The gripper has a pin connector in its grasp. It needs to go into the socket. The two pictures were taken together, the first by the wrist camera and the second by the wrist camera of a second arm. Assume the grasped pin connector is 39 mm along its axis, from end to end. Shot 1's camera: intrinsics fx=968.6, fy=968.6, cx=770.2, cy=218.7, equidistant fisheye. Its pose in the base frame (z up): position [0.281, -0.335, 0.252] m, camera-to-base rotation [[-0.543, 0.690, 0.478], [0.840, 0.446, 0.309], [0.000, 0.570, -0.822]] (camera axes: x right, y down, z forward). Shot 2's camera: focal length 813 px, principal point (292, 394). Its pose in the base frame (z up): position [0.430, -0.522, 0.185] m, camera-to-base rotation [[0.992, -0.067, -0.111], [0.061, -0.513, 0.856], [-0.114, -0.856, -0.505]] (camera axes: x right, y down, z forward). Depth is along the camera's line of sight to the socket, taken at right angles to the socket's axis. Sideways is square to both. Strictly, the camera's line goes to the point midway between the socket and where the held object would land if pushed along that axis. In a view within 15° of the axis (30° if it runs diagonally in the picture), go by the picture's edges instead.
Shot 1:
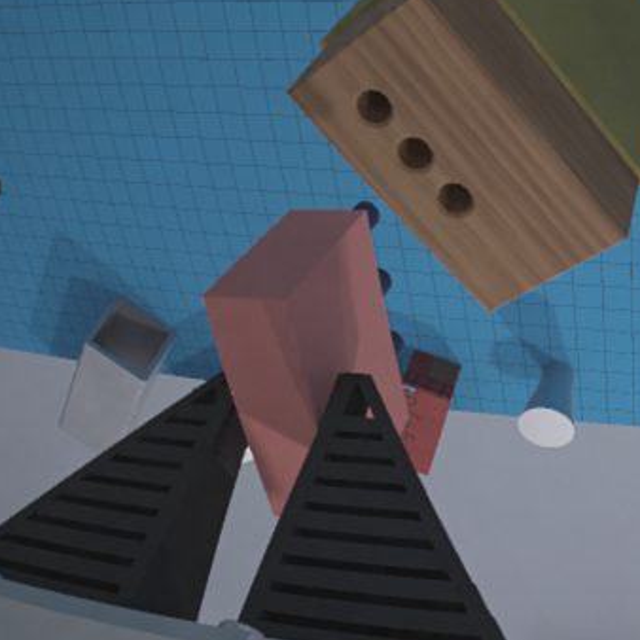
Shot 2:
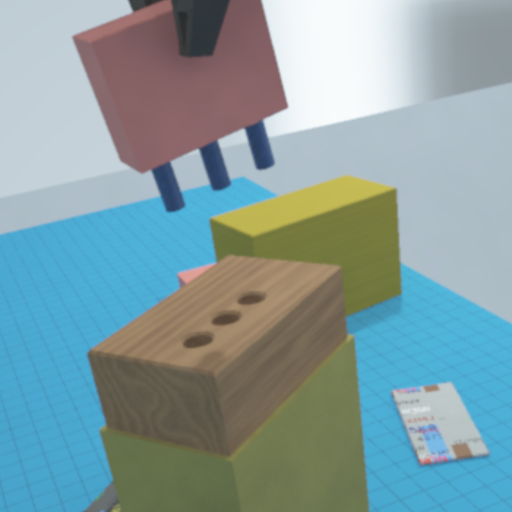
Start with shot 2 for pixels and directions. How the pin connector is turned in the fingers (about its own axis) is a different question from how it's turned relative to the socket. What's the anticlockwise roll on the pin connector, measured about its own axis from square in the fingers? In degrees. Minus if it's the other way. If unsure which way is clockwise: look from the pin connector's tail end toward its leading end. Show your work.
Across its leading end, its midline runs from (167, 211) to (273, 162)
Square in the fingers, that would run from (167, 211) to (273, 162)
So it's rolled about 0°
Final answer: 0

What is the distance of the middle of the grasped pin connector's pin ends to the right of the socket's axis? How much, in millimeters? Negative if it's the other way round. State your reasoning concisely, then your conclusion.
Leading end at (221, 186), socket at (224, 317)
Gap along the axis ≈ 30.8 mm
Pushed straight in, it lands at (241, 308)
Its miss has a component of 17.5 px to the right
Scale that way ≈ 4.06 px/mm
Offset = 17.5 / 4.06 = 4.3 mm
Final answer: 4.3

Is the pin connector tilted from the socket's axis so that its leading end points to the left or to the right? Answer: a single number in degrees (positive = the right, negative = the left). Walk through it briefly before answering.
Leading end at (221, 186)
30 mm back along its center line: (178, 53)
If it were straight, that would be at (198, 46)
The difference has a component of 21.0 px to the left
At about 4.77 px/mm, that's 21.0 / 4.77 = 4.4 mm
Its tail end leans asin(4.4 / 30) = 8° that way, so its leading end points to the right
Final answer: 8

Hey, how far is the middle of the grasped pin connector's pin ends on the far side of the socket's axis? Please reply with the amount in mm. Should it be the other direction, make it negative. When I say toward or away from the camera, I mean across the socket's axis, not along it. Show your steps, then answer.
Shot 2: leading end at (221, 186), socket at (224, 317)
Shot 1: leading end at (379, 280), socket at (413, 155)
Let g be the gap along the axis, d the offset away from shot 2's camera, and s the offset to the right in shot 2
s ≈ 4.3 mm
In shot 2 it looks 29.8 mm out along the axis: 0.91 g + 0.41 d = 29.8
In shot 1 it looks 5.2 mm across the axis (right is positive): 0.96 d + 0.26 s = 5.2
Solving: g = 30.8 mm, d = 4.3 mm
Final answer: 4.3

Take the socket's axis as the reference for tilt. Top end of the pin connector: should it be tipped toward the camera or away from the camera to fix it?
away

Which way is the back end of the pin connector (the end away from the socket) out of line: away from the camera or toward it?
Toward it

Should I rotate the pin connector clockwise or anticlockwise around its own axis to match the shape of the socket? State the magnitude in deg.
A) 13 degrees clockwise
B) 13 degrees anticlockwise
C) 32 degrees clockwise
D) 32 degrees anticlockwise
D
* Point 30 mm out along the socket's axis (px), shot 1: (360, 250)
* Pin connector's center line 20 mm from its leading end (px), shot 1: (331, 343)
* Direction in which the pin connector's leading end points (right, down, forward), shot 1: [0.03, -0.42, 0.91]
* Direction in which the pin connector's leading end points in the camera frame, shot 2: [0.25, 0.78, 0.58]
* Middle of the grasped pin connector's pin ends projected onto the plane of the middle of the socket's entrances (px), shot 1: (430, 179)

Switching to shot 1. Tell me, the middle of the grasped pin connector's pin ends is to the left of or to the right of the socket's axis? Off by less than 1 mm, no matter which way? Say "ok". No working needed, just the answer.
Right

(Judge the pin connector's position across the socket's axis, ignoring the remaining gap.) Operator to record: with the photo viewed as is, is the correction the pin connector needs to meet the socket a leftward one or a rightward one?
Leftward
